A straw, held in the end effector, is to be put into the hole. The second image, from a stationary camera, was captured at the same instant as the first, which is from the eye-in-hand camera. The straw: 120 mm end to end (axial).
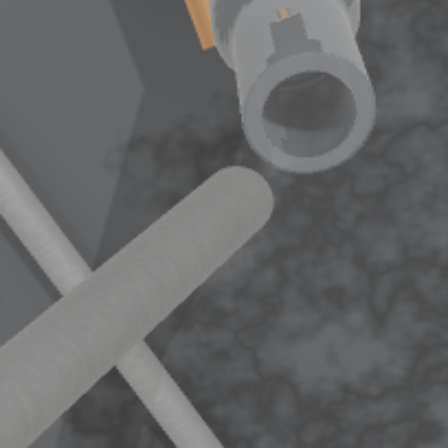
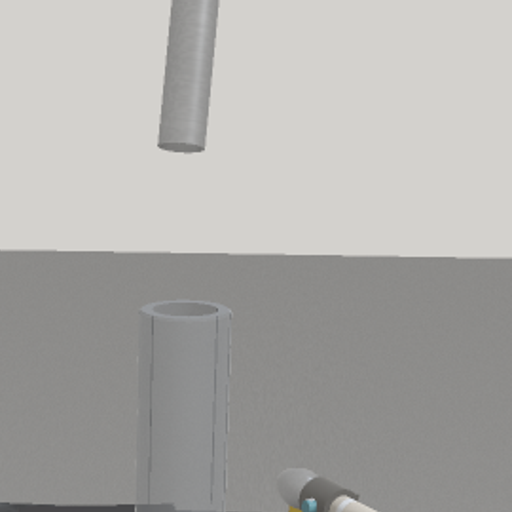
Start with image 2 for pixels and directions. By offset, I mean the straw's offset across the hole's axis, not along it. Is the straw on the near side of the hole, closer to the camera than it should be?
No
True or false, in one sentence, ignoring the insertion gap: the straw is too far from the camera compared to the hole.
True, it is too far from the camera.
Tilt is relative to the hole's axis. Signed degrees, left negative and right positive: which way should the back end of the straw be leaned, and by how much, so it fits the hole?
-4°
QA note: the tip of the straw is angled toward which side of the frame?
Left
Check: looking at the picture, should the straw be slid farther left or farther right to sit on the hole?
Farther right
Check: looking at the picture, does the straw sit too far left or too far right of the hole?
Too far left
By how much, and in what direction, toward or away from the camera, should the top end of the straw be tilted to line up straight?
19° toward the camera
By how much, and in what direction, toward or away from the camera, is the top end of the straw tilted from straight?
19° away from the camera
